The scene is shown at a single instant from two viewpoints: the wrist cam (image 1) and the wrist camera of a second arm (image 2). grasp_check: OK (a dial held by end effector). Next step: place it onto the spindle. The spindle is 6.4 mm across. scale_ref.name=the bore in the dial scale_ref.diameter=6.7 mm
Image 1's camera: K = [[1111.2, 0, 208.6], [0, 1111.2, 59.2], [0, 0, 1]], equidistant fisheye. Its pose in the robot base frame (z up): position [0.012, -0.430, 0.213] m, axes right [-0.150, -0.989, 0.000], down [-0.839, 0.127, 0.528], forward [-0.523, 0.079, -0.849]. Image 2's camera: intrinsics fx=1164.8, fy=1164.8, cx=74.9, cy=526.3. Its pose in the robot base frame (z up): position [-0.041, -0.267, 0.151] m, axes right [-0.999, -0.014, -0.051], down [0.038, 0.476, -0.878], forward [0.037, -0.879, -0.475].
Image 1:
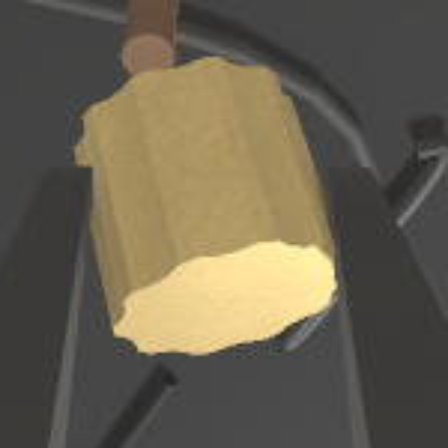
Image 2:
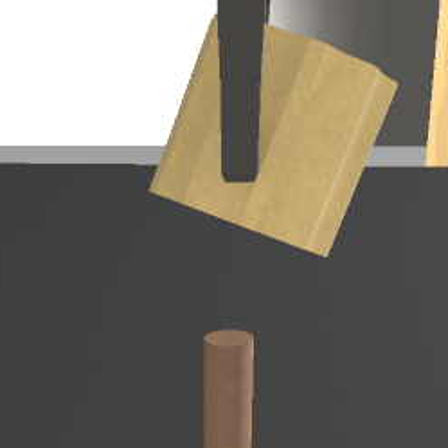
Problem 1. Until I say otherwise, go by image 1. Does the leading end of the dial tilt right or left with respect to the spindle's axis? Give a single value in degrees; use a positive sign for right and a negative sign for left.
-15

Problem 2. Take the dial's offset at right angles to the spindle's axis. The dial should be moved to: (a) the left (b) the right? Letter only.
a

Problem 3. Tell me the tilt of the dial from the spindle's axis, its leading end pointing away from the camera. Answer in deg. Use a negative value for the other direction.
-20

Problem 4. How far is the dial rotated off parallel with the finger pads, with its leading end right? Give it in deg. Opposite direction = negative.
-14
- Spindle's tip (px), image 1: [148, 57]
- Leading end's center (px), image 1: [183, 127]
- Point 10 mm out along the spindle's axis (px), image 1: [144, 104]
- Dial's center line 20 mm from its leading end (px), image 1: [228, 288]
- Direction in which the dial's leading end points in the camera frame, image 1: [-0.24, -0.78, 0.59]
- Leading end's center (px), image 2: [236, 223]
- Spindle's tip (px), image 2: [228, 337]
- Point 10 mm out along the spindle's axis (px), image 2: [229, 262]
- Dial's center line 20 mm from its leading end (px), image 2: [297, 66]
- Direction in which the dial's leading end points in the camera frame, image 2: [-0.34, 0.90, 0.28]
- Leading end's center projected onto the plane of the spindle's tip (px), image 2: [235, 326]
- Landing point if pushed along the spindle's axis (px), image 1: [185, 61]
